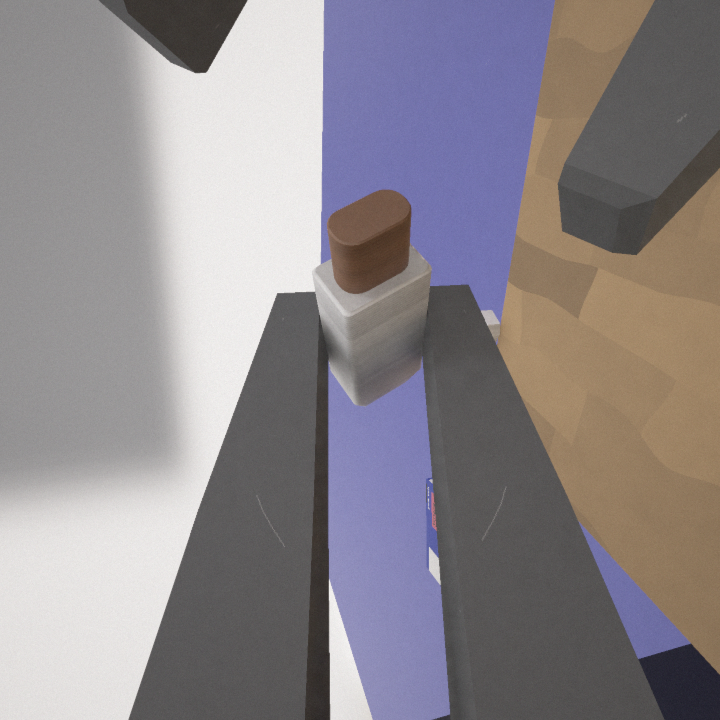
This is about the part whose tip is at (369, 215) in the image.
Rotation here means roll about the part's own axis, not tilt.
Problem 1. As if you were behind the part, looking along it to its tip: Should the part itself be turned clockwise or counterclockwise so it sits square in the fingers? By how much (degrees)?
counterclockwise, 31.4 deg
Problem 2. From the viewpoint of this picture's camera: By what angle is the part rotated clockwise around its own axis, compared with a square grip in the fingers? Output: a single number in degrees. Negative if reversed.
-31.4
